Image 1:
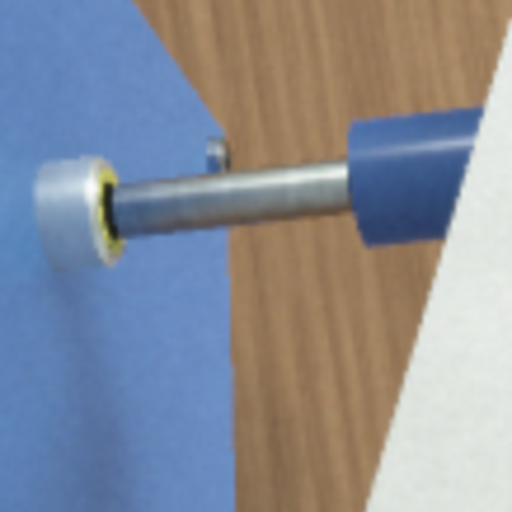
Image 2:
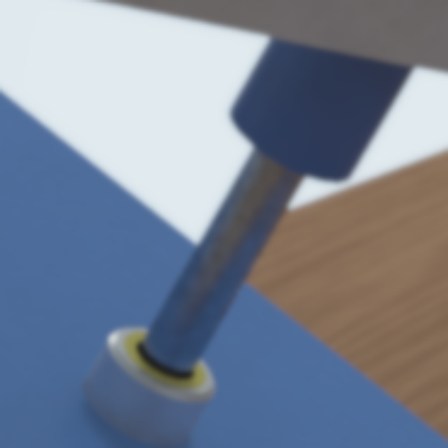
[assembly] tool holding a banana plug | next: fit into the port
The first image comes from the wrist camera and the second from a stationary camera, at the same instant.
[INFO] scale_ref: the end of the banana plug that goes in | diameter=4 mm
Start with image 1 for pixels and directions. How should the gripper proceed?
It's lined up and straight, so guide it straight in.
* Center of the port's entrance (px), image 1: (111, 211)
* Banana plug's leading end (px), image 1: (113, 212)
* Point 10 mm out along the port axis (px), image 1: (248, 195)
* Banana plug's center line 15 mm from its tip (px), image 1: (319, 189)
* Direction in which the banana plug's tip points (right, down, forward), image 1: [-0.99, 0.11, 0.06]
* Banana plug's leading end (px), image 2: (165, 359)
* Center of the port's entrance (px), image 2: (164, 360)
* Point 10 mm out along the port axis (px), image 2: (233, 241)
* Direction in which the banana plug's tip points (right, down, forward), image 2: [-0.49, 0.81, 0.32]
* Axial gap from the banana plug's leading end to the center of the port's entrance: 0.2 mm
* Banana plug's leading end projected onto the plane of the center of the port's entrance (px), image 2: (164, 361)
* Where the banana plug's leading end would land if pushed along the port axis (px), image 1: (111, 212)
